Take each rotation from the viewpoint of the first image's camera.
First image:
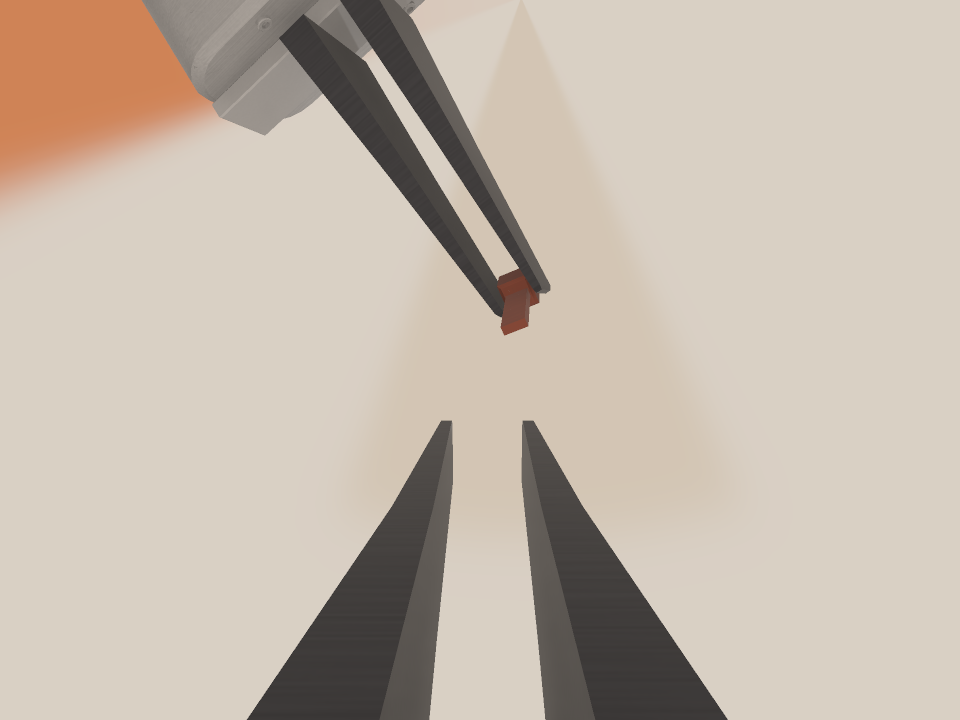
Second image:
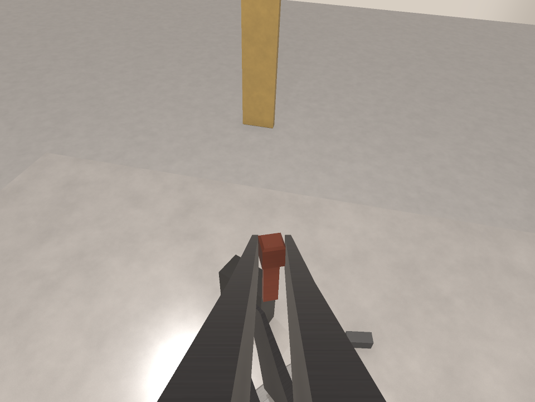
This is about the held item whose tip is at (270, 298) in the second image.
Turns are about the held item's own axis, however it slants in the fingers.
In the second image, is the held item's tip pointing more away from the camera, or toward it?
away

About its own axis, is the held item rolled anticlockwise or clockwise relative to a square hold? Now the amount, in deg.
clockwise, 13°

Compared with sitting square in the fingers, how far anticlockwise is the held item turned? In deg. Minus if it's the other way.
-13
